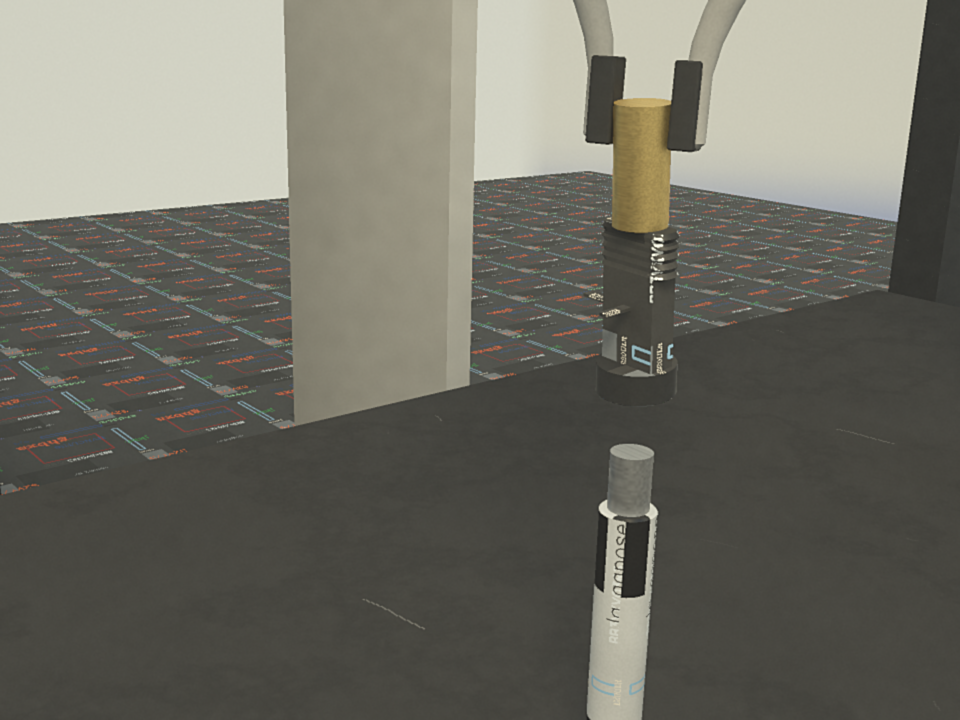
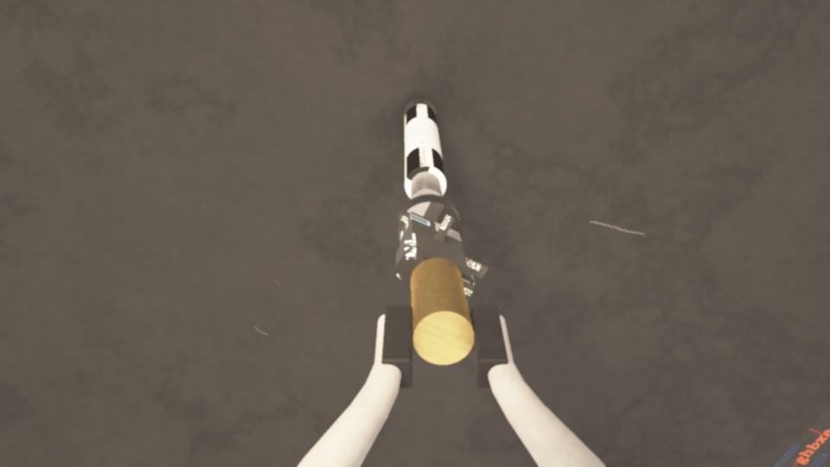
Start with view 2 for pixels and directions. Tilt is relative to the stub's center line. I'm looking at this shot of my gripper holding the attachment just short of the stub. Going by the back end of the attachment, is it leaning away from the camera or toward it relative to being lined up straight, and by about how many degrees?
Toward the camera, 6°
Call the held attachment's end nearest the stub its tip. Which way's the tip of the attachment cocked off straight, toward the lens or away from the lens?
Away
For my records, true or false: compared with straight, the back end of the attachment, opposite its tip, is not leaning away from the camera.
True
